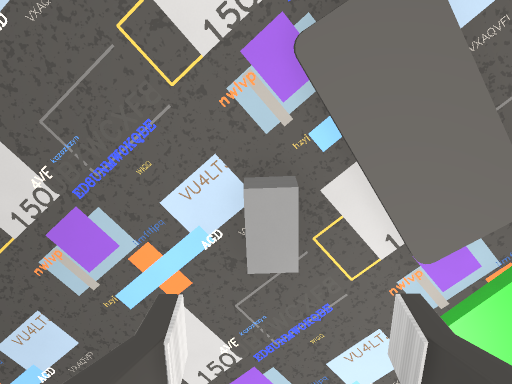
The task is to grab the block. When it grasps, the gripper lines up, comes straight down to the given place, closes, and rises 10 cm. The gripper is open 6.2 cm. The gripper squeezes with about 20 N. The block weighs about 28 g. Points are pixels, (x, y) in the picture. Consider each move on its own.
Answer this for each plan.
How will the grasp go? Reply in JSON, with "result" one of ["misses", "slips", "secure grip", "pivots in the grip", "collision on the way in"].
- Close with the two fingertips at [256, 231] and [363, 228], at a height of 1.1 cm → {"result": "collision on the way in"}
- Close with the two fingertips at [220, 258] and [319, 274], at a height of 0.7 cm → {"result": "secure grip"}
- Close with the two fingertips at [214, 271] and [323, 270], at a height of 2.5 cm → {"result": "misses"}
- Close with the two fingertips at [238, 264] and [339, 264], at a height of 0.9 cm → {"result": "secure grip"}
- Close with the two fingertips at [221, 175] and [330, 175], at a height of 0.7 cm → {"result": "secure grip"}
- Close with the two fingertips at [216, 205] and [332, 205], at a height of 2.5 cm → {"result": "misses"}
